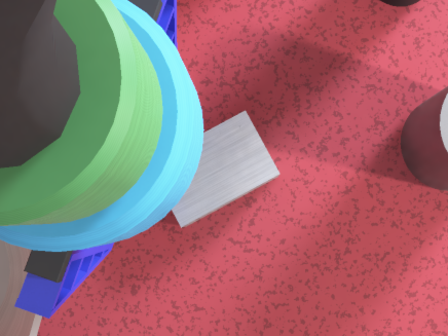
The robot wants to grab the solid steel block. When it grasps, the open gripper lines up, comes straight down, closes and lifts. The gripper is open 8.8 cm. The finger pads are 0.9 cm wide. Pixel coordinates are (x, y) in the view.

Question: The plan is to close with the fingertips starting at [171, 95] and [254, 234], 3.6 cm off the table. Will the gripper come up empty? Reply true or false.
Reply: true
